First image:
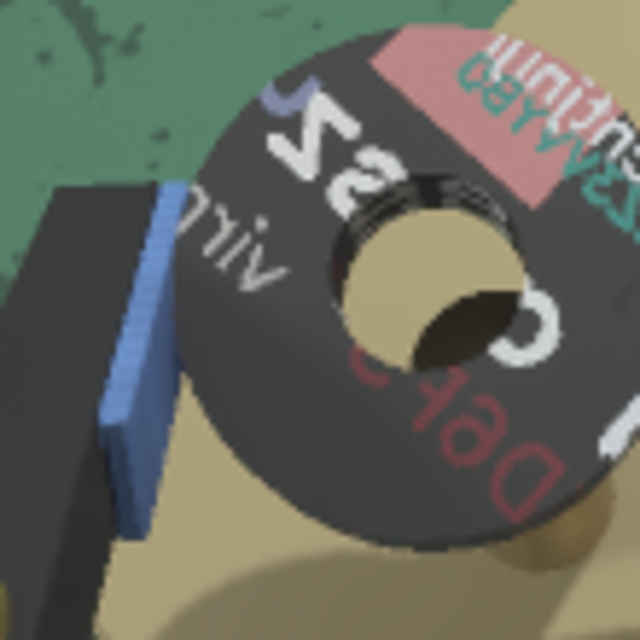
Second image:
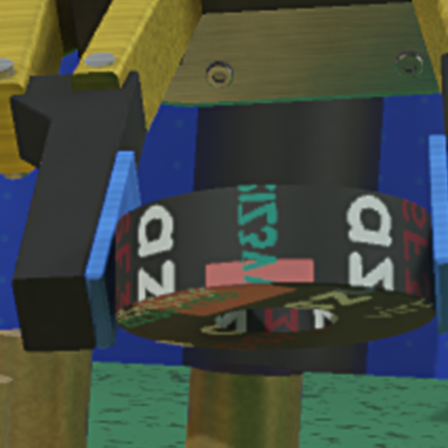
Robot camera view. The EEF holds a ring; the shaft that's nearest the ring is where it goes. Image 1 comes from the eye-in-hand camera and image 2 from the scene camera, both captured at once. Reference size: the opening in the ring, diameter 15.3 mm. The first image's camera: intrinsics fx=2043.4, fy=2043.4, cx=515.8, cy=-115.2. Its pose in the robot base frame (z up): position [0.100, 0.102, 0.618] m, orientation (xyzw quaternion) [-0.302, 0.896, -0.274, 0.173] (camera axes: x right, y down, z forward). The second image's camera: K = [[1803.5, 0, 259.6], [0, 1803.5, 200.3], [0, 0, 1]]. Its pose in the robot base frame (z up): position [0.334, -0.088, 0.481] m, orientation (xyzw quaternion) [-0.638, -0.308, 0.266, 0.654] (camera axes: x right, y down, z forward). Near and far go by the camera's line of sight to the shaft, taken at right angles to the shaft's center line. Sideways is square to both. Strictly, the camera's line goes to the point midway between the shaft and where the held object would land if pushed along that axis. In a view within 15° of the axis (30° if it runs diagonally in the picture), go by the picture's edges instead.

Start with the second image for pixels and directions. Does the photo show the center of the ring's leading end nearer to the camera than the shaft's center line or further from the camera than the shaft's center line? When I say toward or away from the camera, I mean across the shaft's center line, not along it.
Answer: Nearer
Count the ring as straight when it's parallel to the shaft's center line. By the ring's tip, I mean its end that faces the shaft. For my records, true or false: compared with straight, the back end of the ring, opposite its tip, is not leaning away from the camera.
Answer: False
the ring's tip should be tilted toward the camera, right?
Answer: no
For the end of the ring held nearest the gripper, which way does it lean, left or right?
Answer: left
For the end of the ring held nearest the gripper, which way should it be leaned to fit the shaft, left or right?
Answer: right
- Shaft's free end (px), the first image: [492, 367]
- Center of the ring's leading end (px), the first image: [436, 299]
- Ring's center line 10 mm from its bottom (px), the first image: [429, 275]
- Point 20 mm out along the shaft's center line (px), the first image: [452, 260]
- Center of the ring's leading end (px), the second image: [276, 320]
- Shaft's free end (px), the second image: [247, 369]
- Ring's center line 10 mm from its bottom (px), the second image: [274, 241]
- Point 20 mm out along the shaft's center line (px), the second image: [257, 211]
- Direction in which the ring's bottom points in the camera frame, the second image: [0.02, 0.96, -0.27]
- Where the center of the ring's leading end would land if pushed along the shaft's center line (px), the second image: [272, 374]
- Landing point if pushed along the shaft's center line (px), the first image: [450, 334]
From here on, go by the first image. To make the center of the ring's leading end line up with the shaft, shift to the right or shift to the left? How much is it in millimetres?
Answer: Right, 2.3 mm
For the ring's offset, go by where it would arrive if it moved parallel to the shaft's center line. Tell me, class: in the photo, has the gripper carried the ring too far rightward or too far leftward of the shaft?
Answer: It has carried it too far leftward.
